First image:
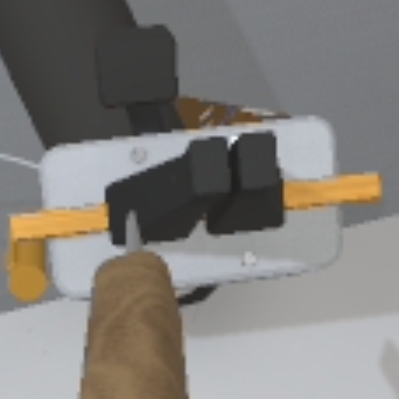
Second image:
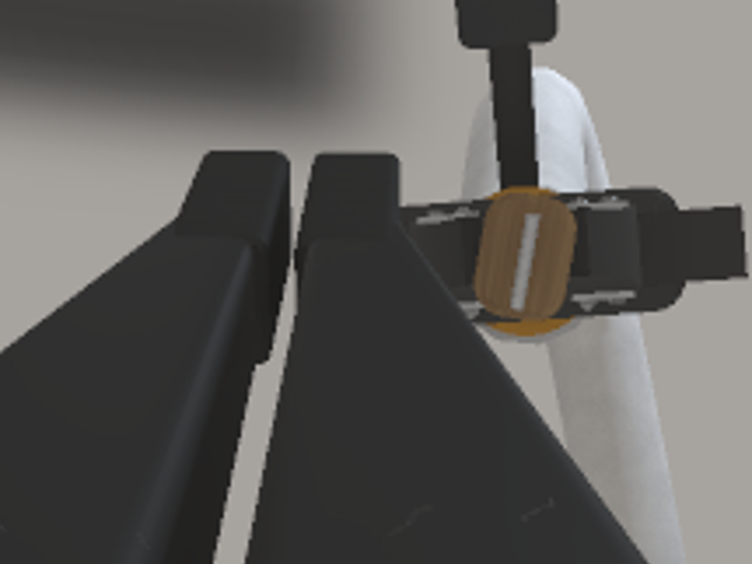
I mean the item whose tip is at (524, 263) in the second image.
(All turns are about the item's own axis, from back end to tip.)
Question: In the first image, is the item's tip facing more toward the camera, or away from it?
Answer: away

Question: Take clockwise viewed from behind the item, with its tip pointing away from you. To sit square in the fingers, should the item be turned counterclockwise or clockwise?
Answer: clockwise

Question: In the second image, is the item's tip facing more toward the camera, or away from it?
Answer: toward

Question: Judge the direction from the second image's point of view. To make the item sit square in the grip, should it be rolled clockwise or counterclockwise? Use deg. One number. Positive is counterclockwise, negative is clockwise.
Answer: 15
